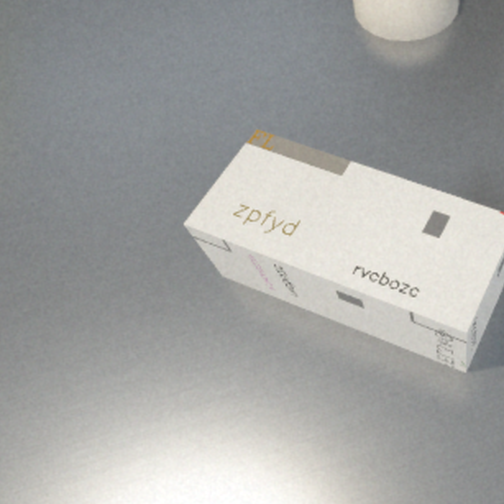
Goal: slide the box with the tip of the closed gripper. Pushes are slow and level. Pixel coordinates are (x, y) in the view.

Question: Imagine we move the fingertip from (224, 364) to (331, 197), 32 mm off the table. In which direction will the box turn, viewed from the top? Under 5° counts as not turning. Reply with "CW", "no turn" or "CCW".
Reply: CW
